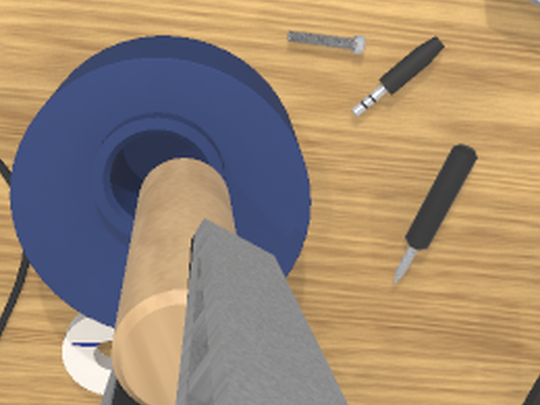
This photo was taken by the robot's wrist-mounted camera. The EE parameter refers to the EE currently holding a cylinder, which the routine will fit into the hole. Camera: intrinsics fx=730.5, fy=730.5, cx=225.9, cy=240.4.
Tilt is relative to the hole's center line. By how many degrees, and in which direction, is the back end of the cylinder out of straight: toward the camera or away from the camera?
4°, toward the camera

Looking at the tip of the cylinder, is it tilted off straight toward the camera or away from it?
Away

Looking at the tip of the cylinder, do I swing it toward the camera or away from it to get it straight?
Toward

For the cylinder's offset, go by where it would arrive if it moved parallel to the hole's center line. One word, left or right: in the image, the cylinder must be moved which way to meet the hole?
left

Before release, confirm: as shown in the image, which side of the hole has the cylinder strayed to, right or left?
Right

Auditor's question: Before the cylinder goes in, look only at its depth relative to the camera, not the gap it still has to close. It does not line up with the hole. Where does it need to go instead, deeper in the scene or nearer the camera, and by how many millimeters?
Nearer the camera, 3 mm

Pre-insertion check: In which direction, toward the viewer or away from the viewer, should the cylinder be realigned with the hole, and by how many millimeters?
Toward the viewer, 3 mm

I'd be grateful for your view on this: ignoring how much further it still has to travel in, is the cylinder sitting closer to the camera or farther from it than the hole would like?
farther

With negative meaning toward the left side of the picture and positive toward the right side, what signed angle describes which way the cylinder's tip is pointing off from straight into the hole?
-2°

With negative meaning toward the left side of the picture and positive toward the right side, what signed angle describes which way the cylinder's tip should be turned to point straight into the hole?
+2°

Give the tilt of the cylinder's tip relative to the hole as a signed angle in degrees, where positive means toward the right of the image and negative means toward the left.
-2°
